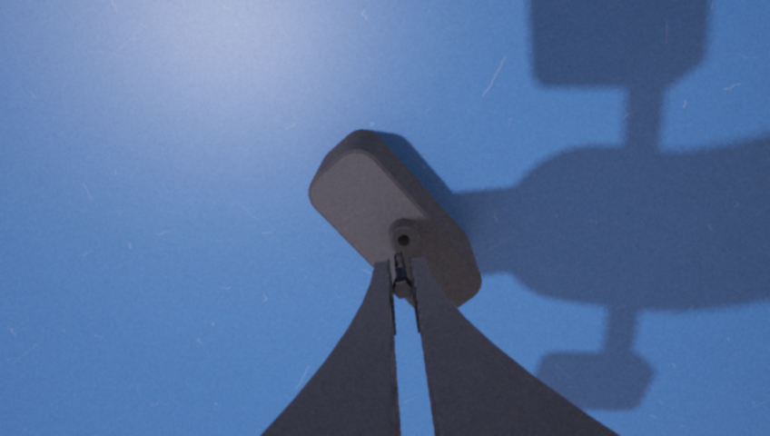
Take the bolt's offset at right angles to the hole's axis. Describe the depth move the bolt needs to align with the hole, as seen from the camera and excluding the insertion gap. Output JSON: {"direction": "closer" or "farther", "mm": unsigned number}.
{"direction": "closer", "mm": 3.9}
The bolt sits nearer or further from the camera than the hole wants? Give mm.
Further, 3.9 mm.
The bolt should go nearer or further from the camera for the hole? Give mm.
Nearer, 3.9 mm.
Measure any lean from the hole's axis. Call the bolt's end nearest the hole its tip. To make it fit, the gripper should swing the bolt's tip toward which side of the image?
Right
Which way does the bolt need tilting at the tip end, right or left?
Right
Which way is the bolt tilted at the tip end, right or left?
Left
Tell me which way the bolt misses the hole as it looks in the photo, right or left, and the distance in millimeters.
Left, 1.9 millimeters
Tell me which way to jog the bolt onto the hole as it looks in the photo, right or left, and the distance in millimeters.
Right, 1.9 millimeters
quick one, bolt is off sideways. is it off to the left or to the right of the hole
to the left
